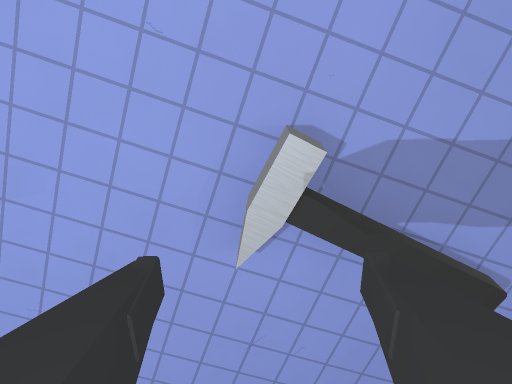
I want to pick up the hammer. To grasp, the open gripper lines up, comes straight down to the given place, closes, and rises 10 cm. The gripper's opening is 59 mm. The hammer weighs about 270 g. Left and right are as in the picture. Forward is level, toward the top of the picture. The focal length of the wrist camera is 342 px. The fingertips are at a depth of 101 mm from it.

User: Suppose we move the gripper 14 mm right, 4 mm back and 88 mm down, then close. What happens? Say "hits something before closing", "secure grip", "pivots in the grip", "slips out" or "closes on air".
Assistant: secure grip

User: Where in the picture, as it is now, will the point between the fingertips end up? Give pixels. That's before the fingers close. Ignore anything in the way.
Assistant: [286, 183]

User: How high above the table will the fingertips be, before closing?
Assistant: 17 mm

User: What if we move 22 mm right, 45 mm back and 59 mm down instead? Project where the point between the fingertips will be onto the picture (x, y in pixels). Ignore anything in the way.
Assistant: [302, 278]

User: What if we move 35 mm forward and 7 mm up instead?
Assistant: [262, 168]
